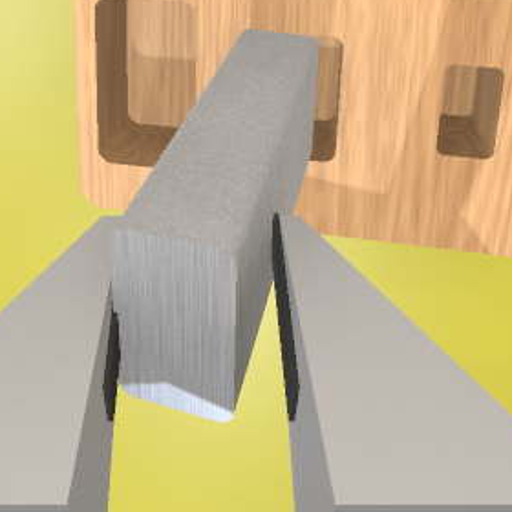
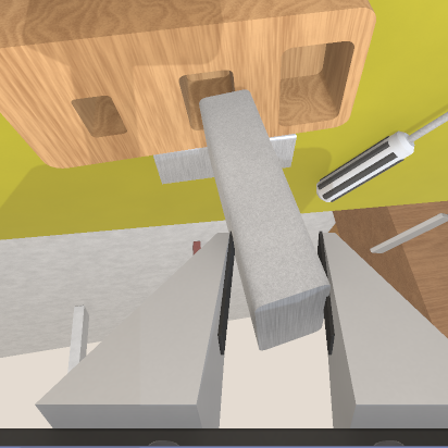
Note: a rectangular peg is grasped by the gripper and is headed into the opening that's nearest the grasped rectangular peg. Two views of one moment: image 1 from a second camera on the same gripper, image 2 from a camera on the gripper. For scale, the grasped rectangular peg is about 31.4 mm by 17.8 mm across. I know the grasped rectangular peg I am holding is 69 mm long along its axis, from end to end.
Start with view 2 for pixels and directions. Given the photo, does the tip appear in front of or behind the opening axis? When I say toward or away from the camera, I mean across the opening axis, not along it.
Behind
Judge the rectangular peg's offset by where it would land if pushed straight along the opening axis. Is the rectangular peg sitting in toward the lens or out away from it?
out
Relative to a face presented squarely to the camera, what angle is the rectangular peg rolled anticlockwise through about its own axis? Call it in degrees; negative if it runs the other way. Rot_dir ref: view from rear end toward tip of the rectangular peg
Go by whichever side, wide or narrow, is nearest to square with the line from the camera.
-8
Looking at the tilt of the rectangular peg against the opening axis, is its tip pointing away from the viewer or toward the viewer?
Away
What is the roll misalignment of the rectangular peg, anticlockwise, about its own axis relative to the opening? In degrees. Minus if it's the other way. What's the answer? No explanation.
-1
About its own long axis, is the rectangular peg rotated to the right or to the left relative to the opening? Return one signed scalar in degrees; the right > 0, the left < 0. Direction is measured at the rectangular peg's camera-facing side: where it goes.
1
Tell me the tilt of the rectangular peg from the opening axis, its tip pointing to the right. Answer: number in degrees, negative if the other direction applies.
-7
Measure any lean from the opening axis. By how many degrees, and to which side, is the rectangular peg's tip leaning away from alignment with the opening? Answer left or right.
7 degrees, left
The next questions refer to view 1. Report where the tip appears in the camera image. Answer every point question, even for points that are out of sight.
(276, 94)
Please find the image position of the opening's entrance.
(300, 98)
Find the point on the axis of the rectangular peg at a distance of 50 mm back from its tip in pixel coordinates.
(213, 238)
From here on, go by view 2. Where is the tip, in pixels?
(228, 126)
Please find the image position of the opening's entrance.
(210, 102)
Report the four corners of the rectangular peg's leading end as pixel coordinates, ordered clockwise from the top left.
(198, 99), (250, 88), (254, 148), (209, 159)
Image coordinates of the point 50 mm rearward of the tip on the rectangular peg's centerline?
(269, 250)
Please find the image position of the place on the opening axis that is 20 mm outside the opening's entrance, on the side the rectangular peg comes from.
(216, 148)
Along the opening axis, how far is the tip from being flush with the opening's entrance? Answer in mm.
9.0 mm
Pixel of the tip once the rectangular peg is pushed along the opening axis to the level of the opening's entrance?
(225, 106)
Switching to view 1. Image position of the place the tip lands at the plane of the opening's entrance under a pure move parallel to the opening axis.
(279, 82)
